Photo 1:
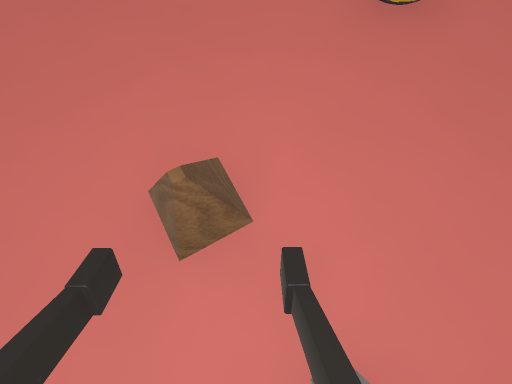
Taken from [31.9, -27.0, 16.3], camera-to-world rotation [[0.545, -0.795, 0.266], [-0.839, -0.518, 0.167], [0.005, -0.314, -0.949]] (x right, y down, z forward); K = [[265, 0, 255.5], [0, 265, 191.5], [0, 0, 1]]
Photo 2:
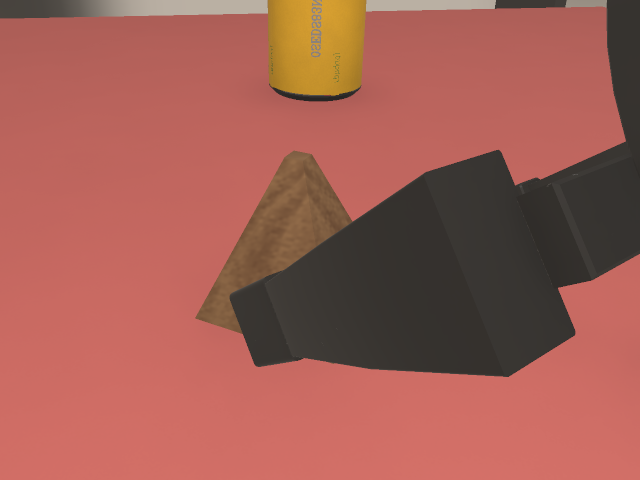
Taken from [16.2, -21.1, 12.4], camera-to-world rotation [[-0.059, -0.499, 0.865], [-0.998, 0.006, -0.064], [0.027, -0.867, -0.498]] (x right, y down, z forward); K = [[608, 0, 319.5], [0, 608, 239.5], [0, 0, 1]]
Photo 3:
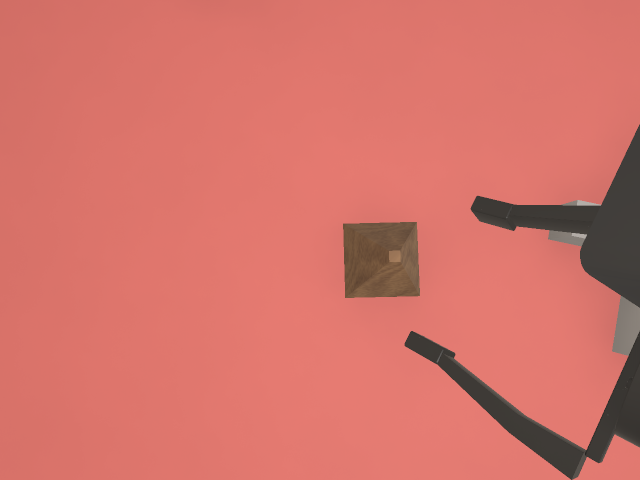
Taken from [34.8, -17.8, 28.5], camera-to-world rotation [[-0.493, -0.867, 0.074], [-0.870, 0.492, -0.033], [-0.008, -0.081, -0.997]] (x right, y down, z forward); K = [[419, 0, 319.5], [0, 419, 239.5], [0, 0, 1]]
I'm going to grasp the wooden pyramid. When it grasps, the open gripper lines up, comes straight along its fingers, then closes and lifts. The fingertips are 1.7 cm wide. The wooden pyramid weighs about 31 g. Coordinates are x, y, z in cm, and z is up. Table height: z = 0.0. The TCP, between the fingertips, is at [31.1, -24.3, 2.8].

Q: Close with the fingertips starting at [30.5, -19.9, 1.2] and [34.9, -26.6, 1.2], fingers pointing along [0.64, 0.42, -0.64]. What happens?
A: It slips out as the fingers close.
